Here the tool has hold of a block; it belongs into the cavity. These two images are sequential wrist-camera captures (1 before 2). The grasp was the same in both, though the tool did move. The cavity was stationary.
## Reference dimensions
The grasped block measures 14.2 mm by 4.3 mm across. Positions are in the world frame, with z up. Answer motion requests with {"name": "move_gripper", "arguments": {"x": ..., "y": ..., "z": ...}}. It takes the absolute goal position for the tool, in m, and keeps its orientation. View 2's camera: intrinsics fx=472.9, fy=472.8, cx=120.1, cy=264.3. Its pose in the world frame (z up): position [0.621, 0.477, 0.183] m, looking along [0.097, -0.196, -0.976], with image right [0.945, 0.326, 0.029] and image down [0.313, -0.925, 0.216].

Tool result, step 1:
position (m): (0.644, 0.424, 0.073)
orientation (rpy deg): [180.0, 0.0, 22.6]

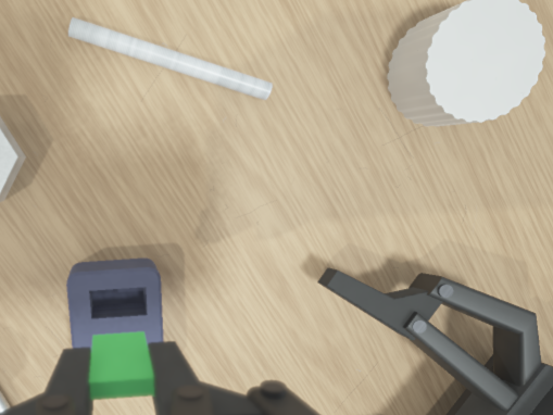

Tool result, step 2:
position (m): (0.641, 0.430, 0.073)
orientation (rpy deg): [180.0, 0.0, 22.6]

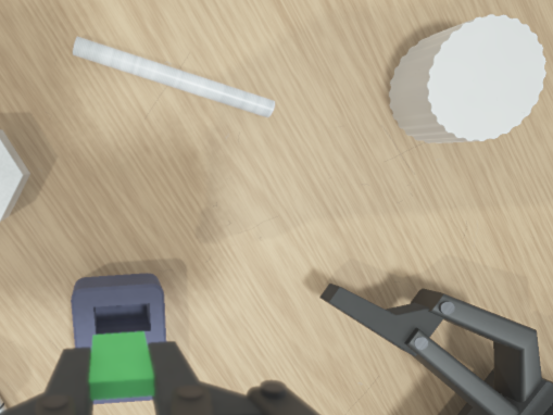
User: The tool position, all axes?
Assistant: (0.641, 0.430, 0.073)
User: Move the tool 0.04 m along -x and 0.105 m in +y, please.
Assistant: {"name": "move_gripper", "arguments": {"x": 0.601, "y": 0.535, "z": 0.073}}
